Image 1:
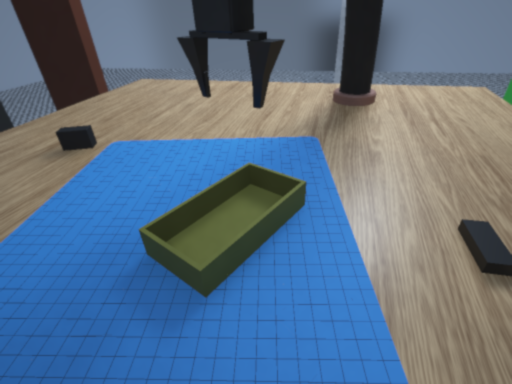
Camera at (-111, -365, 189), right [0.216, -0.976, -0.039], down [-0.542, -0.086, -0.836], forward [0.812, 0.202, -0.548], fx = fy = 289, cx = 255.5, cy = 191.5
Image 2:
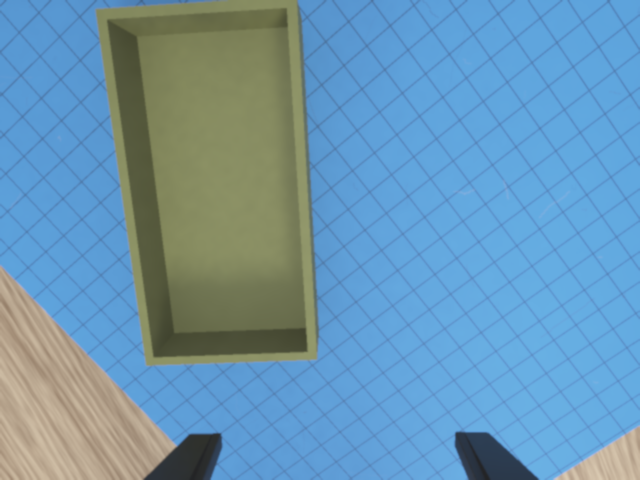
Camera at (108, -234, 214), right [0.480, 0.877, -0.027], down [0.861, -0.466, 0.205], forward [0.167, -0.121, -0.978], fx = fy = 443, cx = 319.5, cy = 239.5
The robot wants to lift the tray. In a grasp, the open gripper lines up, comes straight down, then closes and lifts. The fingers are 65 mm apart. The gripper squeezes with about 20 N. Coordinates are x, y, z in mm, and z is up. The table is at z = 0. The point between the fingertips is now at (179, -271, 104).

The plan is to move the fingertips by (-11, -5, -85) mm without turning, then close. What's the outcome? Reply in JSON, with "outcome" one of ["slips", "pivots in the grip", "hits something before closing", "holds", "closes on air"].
{"outcome": "holds"}

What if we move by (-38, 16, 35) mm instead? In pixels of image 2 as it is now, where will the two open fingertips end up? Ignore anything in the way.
(144, 363) and (498, 360)

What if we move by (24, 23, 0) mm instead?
(335, 473) and (566, 473)

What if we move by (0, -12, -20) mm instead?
(206, 414) and (403, 413)

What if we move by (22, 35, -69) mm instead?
(355, 343) and (506, 341)

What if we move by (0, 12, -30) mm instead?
(271, 370) and (461, 368)

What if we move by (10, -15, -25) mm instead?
(219, 431) and (407, 430)
